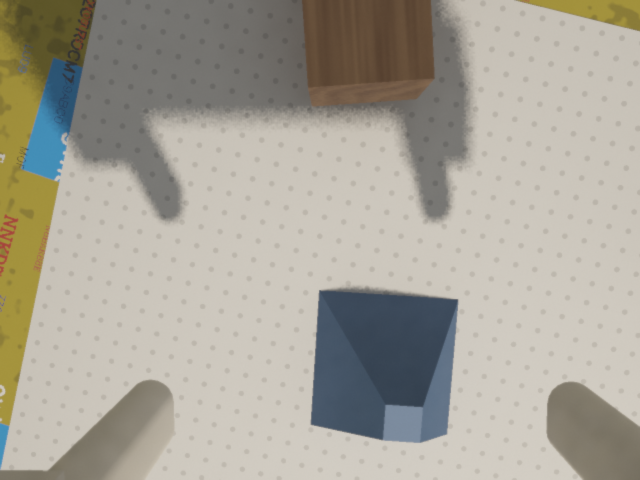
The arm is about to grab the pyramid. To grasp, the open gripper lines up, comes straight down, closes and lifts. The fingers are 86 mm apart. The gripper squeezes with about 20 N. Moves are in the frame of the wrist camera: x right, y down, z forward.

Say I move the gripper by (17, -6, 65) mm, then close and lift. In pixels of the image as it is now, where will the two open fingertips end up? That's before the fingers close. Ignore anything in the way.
(272, 338) and (517, 339)

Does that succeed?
No.

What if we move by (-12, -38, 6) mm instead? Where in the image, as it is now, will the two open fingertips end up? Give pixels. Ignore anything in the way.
(130, 252) and (485, 251)

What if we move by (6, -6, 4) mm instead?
(205, 385) and (565, 387)
